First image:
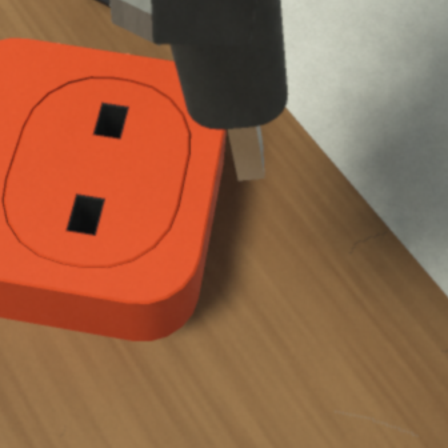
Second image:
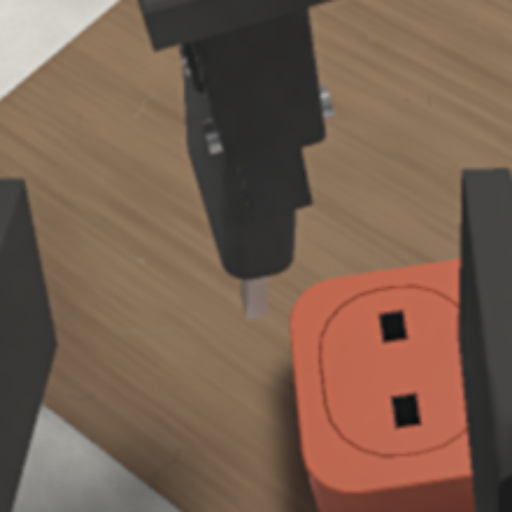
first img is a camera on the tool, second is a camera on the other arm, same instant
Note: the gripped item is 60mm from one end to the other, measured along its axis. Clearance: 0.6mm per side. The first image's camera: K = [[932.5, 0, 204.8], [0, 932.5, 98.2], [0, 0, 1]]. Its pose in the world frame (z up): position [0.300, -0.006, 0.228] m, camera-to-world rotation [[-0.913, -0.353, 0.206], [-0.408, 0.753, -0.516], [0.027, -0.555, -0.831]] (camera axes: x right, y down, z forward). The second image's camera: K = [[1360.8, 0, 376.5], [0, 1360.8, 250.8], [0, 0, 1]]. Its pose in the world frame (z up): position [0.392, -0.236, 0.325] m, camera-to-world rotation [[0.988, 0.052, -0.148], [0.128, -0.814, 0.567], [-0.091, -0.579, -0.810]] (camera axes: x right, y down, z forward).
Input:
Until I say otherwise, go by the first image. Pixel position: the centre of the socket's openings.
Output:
(98,166)
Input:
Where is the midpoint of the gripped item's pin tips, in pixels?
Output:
(248,105)
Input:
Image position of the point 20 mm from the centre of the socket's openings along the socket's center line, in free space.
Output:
(91,111)
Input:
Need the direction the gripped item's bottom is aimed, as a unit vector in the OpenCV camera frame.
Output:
[0.14, 0.59, 0.80]
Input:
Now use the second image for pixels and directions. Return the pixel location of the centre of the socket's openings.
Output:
(399,367)
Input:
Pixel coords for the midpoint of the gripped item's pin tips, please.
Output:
(239,261)
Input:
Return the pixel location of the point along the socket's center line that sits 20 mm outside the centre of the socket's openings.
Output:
(392,319)
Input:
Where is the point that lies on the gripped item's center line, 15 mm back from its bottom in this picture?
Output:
(239,216)
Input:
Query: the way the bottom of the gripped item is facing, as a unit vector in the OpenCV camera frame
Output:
[-0.08, 0.58, 0.81]
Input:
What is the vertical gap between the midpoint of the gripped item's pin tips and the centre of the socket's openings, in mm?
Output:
39.8
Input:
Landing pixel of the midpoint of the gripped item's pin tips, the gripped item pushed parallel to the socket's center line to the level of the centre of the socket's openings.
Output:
(269,362)
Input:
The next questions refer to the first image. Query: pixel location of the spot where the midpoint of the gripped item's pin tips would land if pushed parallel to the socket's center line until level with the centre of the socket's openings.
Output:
(234,217)
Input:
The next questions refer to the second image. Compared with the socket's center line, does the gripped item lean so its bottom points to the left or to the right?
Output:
Left
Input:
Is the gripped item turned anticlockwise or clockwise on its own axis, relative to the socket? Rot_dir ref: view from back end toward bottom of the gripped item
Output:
Anticlockwise
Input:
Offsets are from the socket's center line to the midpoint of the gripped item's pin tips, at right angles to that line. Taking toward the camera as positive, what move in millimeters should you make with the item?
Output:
8.8 mm
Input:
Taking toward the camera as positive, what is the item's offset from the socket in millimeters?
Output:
-8.8 mm
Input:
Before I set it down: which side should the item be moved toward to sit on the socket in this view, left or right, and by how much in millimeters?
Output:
Right, 28.0 millimeters
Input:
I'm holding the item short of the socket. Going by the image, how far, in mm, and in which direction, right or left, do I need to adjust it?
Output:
28.0 mm, right
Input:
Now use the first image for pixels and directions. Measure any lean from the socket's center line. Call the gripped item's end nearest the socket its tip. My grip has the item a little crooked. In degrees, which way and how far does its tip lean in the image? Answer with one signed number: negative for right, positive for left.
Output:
-9.3°
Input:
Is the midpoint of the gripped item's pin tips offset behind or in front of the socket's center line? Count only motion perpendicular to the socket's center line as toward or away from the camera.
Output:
In front
